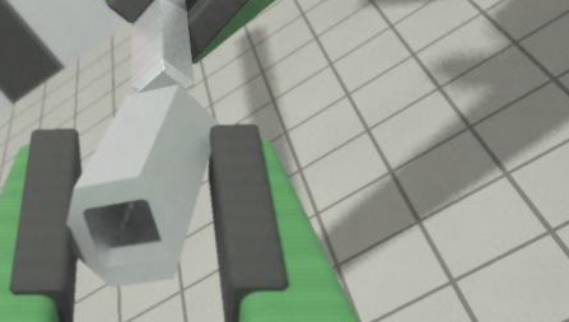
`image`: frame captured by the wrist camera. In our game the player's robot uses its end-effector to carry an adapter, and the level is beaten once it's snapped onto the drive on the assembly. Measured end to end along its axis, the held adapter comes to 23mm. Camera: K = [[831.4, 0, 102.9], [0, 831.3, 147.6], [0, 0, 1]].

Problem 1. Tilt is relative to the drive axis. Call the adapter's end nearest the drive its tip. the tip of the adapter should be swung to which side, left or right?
left

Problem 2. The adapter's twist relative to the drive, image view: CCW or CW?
CW

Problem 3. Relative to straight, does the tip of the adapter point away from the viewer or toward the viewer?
away

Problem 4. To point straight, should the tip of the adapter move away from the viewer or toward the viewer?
toward

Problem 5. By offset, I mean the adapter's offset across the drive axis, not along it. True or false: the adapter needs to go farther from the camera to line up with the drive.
True
